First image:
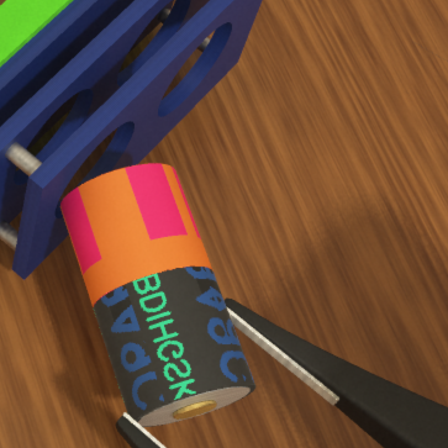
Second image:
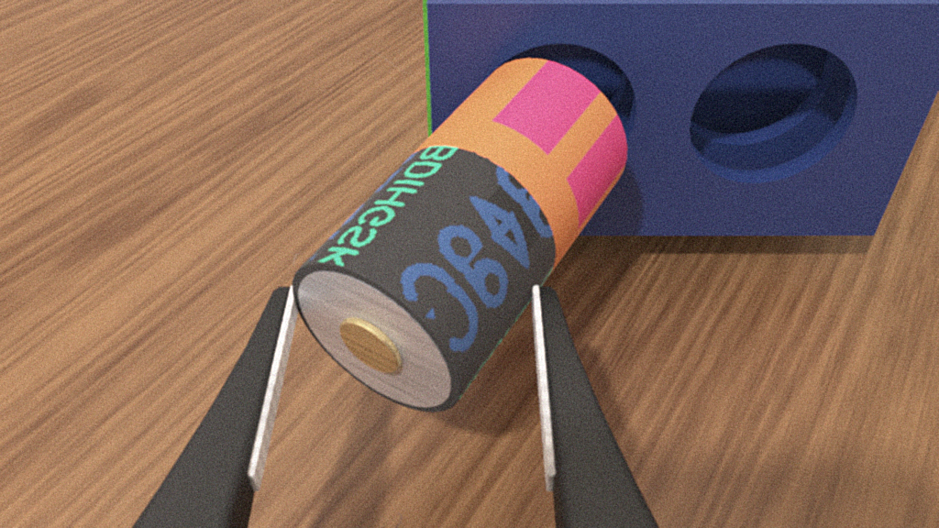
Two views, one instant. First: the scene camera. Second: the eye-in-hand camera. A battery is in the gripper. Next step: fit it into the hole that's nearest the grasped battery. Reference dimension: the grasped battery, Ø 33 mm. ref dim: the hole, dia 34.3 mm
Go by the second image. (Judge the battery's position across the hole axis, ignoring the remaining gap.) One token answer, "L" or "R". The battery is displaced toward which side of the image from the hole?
L
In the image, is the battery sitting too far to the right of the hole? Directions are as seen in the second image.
No
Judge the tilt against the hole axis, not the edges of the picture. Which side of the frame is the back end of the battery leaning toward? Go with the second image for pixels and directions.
Left
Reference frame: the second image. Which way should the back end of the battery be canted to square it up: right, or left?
It should be canted right.
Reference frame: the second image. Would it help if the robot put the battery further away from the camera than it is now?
Yes
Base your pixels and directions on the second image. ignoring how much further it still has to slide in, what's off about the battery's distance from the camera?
it's too close
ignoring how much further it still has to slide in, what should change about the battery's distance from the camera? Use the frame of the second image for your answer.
make it farther
